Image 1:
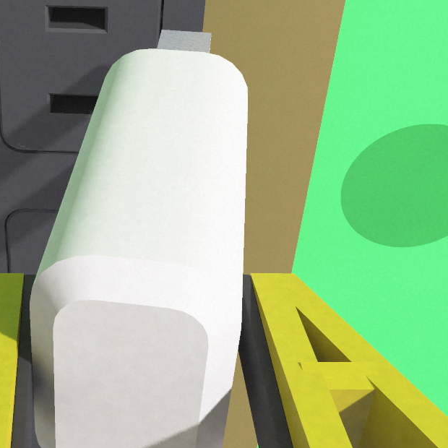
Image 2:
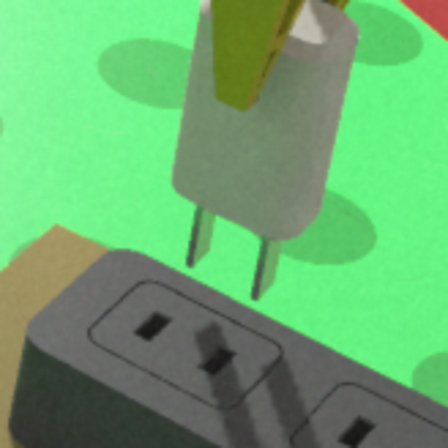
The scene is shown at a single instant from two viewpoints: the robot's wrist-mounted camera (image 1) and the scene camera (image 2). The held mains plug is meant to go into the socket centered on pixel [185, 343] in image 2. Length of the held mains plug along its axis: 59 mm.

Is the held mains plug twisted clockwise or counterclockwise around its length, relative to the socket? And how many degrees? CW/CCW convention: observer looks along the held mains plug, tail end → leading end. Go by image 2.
0°

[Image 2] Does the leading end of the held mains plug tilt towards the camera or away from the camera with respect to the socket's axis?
away

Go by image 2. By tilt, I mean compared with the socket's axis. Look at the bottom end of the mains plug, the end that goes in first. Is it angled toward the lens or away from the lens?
away

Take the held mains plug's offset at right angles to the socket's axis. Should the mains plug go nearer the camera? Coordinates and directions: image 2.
Yes

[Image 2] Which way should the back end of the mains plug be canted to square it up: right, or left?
It should be canted right.

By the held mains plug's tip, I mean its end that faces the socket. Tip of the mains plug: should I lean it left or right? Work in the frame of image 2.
Left.
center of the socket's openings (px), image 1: (76, 64)
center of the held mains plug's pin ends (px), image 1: (182, 82)
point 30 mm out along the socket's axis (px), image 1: (55, 176)
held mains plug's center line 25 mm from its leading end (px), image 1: (165, 179)
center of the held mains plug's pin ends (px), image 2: (229, 275)
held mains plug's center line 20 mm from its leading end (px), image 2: (245, 189)
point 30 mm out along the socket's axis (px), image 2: (218, 204)
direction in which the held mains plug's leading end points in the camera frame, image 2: [-0.02, 0.81, 0.58]
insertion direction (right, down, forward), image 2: [-0.08, 0.85, 0.52]
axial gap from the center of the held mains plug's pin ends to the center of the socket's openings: 5.9 mm
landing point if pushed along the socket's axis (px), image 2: (222, 302)
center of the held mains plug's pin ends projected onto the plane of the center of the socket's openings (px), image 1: (181, 63)

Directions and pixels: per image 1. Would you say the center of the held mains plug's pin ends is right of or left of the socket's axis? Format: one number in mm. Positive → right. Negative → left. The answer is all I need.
14.5

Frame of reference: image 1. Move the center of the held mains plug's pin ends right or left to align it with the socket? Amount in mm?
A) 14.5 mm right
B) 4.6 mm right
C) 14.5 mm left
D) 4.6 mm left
C
